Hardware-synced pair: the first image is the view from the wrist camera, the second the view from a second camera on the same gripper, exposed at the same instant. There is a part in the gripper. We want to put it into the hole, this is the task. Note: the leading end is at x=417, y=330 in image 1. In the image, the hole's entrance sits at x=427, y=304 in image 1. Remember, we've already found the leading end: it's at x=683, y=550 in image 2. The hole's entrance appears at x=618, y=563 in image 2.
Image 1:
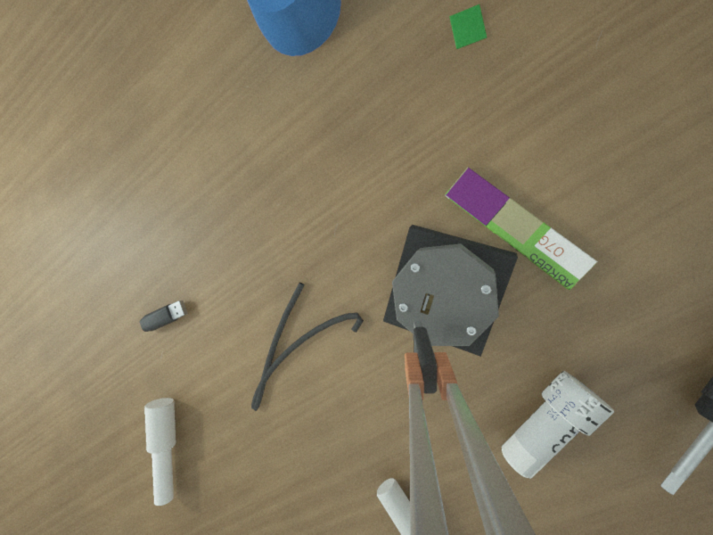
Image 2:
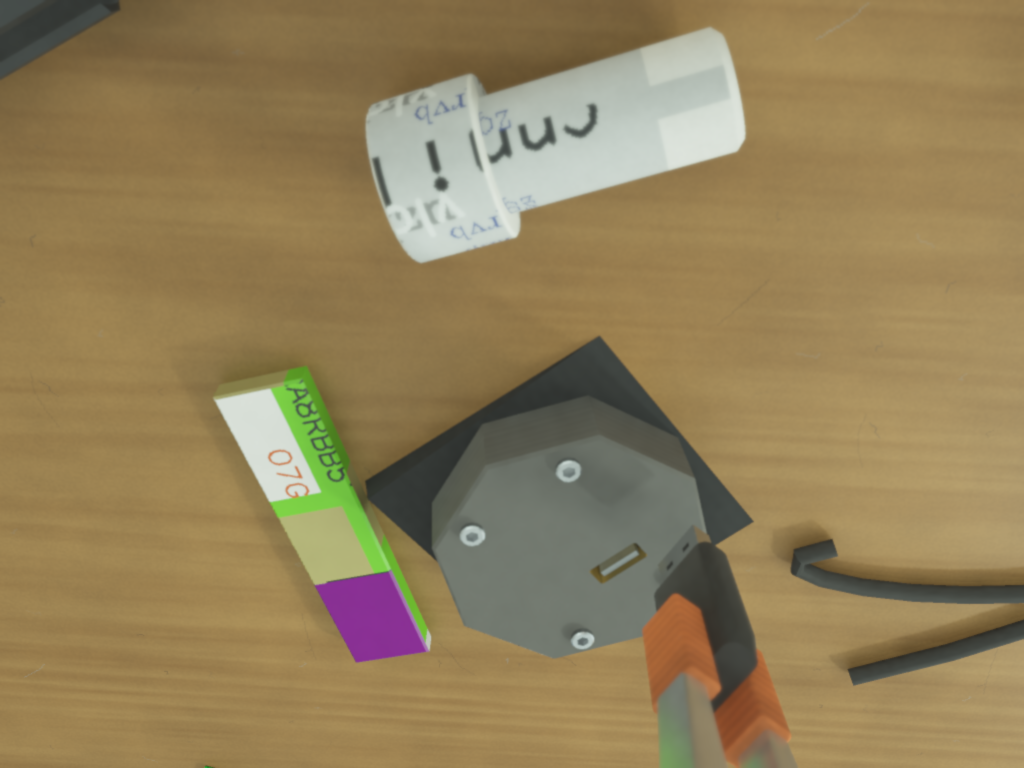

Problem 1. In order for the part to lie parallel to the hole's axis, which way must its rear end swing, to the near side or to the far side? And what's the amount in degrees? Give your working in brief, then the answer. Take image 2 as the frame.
If it were straight, the part would be seen about 42° from end-on
It's seen about 27° from end-on
Its rear end leans 42 - 27 = 15° to the near side, so its leading end points to the far side
So: 15 degrees to the far side
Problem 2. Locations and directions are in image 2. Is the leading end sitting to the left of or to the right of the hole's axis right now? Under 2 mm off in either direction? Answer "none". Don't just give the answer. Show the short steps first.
Leading end at x=683, y=550, hole at x=618, y=563
Gap along the axis ≈ 7.2 mm
Pushed straight in, it lands at x=675, y=529
Its miss has a component of 65.0 px right
Scale that way ≈ 4.53 px/mm
Offset = 65.0 / 4.53 = 14.3 mm
So: Right
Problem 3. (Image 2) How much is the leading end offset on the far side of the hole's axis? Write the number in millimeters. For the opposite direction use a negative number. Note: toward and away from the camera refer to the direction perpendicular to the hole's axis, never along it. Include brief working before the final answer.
Image 2: leading end at x=683, y=550, hole at x=618, y=563
Image 1: leading end at x=417, y=330, hole at x=427, y=304
Let g be the gap along the axis, d the offset away from image 2's camera, and s the offset to the right in image 2
s ≈ 14.3 mm
In image 2 it looks 0.6 mm out along the axis: 0.67 g + 0.74 d - 0.04 s = 0.6
In image 1 it looks 1.2 mm across the axis (right is positive): -0.97 d - 0.25 s = 1.2
Solving: g = 7.2 mm, d = -4.9 mm
So: -4.9
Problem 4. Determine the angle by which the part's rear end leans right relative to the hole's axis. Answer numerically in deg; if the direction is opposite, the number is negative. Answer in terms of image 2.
-3
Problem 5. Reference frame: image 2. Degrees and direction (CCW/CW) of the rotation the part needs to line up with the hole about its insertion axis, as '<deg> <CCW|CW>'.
17 CW
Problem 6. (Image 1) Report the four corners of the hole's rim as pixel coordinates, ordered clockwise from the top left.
x=425, y=292, x=434, y=295, x=428, y=315, x=419, y=312
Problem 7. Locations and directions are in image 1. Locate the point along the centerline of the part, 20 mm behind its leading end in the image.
x=421, y=347
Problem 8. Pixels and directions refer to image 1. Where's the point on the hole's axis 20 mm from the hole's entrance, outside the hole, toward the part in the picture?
x=422, y=313
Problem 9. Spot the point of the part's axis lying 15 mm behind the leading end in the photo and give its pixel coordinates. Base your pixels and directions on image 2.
x=691, y=584
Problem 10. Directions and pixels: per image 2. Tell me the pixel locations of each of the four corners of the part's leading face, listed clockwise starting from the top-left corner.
x=692, y=523, x=709, y=535, x=674, y=576, x=657, y=564
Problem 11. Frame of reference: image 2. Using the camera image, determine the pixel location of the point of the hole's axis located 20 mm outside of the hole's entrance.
x=635, y=628
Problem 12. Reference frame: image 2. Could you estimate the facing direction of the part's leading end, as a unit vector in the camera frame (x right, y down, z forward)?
[0.06, -0.27, 0.96]
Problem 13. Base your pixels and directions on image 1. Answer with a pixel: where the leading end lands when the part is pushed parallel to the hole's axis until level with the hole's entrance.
x=419, y=326
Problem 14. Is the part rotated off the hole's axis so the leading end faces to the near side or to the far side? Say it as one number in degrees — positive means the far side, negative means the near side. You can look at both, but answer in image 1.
-1
